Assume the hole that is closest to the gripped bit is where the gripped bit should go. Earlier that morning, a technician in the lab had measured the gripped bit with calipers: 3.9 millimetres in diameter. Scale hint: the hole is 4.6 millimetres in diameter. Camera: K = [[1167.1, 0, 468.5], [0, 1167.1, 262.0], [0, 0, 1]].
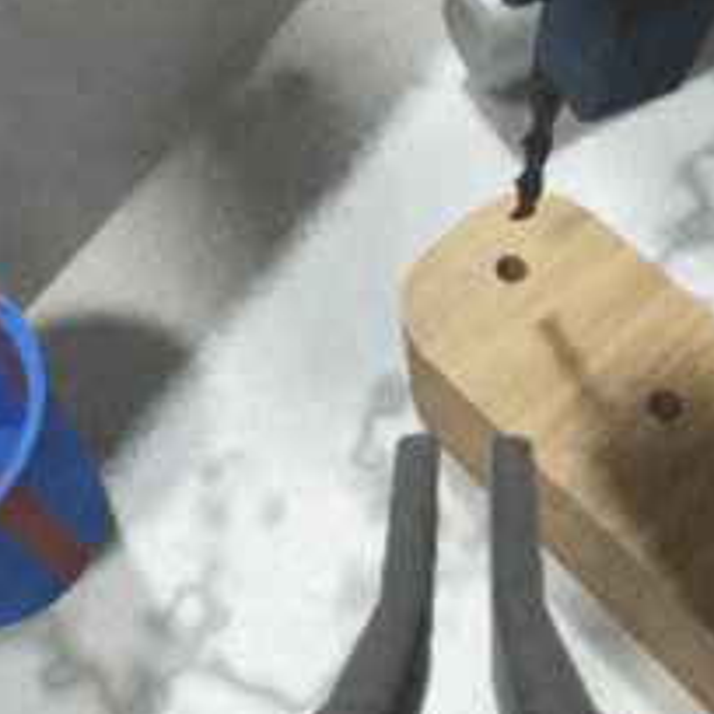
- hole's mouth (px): (511, 269)
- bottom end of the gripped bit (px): (522, 214)
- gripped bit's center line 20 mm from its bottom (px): (537, 136)
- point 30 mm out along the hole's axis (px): (516, 145)
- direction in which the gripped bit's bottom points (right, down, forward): [-0.04, 0.41, 0.91]
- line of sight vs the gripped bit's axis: 26.8°
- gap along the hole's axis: 15 mm
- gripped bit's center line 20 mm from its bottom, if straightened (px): (527, 121)
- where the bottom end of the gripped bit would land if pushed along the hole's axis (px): (519, 272)
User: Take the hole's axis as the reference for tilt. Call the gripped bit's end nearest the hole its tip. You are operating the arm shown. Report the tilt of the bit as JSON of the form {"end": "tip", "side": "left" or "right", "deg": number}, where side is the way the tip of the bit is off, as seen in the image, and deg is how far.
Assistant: {"end": "tip", "side": "left", "deg": 3.5}
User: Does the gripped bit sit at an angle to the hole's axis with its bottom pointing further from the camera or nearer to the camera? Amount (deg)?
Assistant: 5.7° further
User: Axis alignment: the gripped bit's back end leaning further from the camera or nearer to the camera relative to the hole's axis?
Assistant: nearer
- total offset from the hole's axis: 1 mm
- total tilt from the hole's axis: 6.7°
